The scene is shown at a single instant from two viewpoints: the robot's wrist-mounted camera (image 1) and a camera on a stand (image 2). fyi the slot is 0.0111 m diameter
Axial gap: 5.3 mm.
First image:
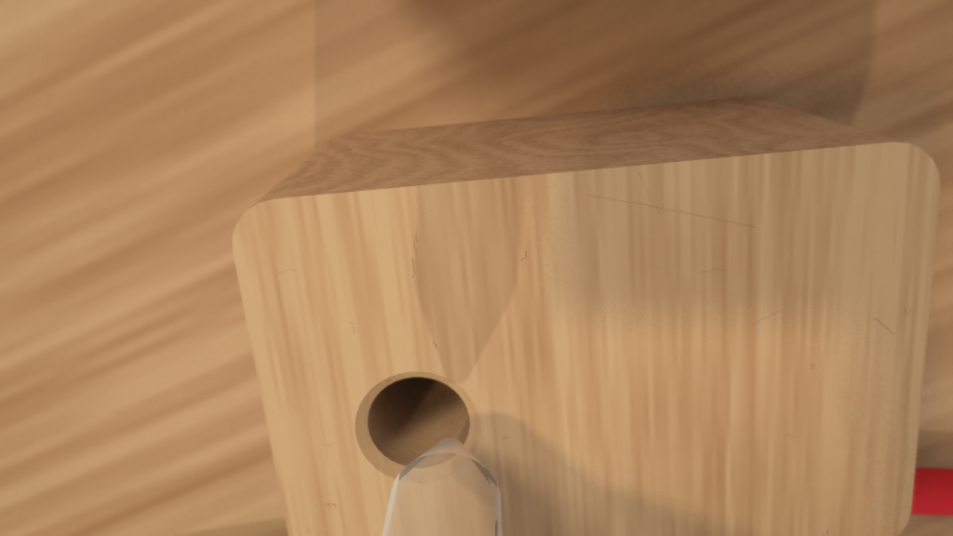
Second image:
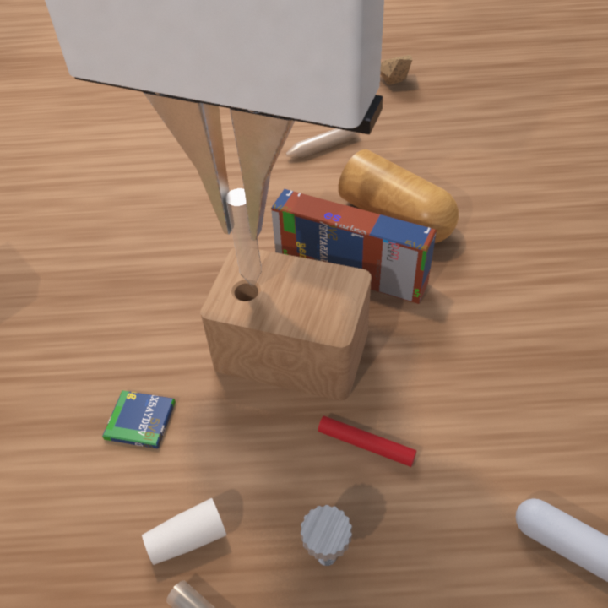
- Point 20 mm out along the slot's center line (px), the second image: (241, 260)
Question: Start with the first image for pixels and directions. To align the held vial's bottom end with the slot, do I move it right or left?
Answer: Left
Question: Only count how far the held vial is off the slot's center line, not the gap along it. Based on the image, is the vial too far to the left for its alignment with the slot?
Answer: No
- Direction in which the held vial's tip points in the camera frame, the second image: [0.06, 0.64, 0.76]
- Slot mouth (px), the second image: (246, 290)
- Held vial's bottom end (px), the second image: (252, 283)
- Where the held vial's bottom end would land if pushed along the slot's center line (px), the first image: (452, 422)
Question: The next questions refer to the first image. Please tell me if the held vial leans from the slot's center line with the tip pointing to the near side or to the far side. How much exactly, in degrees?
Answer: 0°
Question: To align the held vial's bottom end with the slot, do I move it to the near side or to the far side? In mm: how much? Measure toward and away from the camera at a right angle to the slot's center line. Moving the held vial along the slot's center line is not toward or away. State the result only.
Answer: 1.1 mm to the far side
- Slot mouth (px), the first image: (417, 428)
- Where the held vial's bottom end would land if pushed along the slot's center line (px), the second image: (254, 291)
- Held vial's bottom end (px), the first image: (450, 448)
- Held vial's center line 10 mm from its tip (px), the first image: (445, 508)
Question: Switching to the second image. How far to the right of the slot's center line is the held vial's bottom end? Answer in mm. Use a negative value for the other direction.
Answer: 3.5
